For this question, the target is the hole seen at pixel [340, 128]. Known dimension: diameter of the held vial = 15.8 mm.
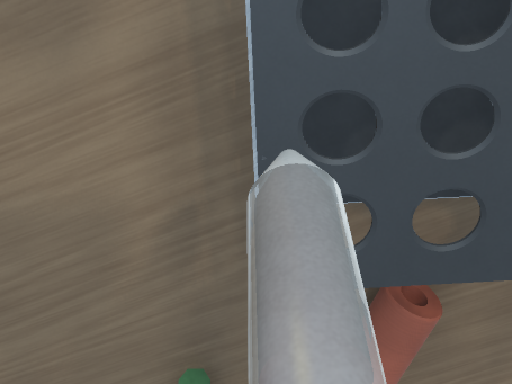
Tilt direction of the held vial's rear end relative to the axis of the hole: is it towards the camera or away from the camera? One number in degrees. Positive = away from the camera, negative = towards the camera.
1
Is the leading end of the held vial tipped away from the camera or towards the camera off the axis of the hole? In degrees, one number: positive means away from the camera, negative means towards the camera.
-1
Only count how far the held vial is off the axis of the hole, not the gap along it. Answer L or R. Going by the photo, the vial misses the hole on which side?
L
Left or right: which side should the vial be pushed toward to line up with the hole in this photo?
right
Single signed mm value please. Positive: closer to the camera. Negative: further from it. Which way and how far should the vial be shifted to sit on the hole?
-11.4
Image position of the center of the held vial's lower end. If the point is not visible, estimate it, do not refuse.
(289, 158)
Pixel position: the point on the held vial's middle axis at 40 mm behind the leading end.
(309, 323)
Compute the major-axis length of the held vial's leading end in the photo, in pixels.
21 px
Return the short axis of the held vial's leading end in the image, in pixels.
18 px
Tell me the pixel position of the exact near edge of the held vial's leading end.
(286, 149)
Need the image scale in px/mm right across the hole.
4.3
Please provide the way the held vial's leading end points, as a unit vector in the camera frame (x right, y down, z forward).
[-0.04, -0.45, 0.89]
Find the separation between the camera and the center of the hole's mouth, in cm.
14.6 cm
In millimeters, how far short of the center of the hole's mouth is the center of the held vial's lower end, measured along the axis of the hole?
27.1 mm
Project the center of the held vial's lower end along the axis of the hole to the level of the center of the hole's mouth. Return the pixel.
(281, 95)
